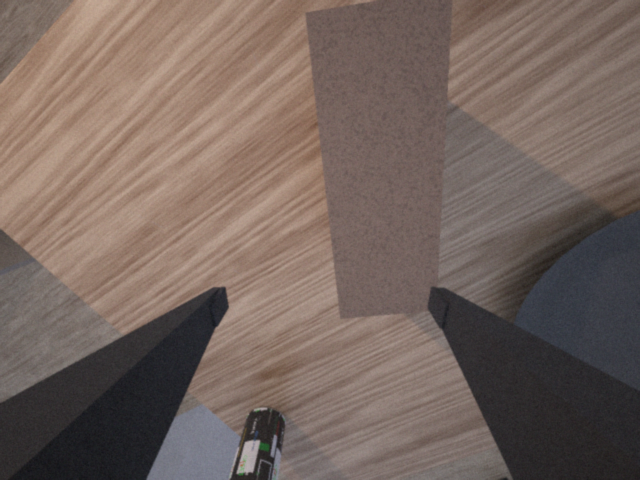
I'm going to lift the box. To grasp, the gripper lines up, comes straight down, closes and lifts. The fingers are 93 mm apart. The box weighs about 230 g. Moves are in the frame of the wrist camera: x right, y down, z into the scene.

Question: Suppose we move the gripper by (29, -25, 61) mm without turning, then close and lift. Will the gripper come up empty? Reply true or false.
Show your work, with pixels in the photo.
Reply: Open fingertips: (299, 241) and (432, 241)
Their height above the table: 63 mm
Way in: clear.
The fingers overlap it by 35 mm from their tips.
Width at the pads: 59 mm
Once gripped, the pads press on it head-on.
Weight: about 230 g
Center of mass: (368, 178), 42 mm horizontally from the middle of where it's gripped
The pads can hold that.
Answer: false

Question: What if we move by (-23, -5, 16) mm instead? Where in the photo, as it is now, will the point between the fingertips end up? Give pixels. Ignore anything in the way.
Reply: (281, 280)

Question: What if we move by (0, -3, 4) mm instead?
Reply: (326, 289)

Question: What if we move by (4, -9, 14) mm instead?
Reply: (334, 273)

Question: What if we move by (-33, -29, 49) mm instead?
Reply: (275, 235)

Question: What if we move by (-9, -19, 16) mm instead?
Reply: (309, 254)

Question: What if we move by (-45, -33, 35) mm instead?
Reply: (251, 229)

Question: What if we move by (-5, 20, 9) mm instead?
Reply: (315, 334)

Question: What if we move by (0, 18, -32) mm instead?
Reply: (329, 373)
